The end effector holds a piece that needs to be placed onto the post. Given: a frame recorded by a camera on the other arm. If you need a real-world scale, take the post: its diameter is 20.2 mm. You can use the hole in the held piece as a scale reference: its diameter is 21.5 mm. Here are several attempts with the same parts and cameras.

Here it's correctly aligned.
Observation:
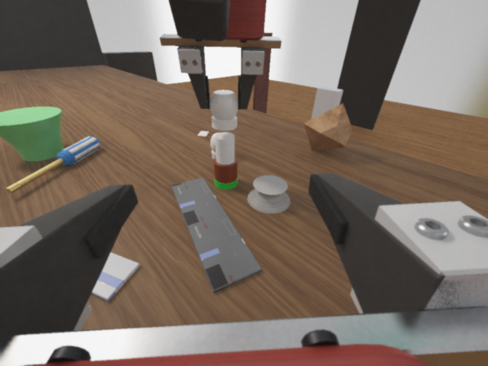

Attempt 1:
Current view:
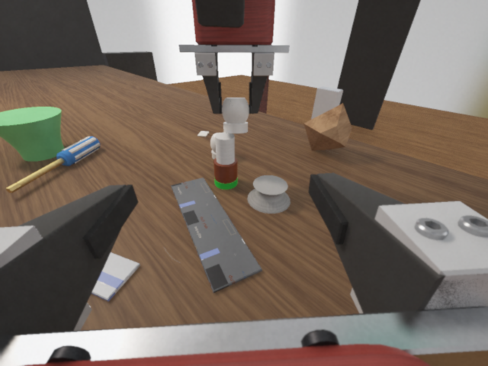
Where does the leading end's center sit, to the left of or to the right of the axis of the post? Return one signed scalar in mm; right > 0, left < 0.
11.5
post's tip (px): [224, 135]
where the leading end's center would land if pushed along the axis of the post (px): [235, 135]
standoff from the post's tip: 4.5 mm

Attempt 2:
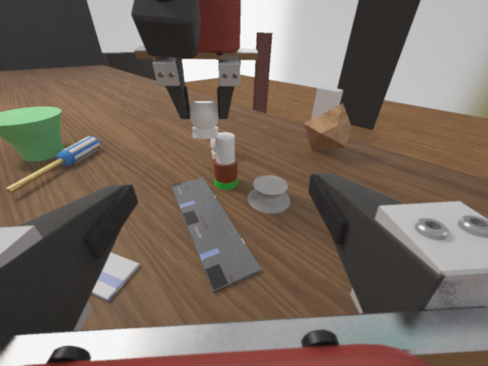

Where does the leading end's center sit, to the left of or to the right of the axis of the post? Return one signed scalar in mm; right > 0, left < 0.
-19.5
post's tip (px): [224, 135]
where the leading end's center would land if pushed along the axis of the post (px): [205, 138]
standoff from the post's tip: 2.5 mm

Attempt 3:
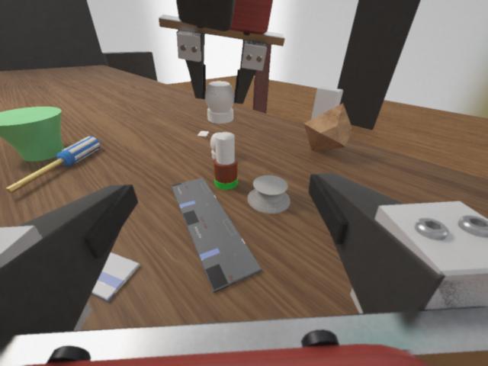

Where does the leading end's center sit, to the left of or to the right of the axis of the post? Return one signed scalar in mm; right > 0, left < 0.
-3.8
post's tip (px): [224, 135]
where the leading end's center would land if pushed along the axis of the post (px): [221, 136]
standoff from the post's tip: 18.1 mm
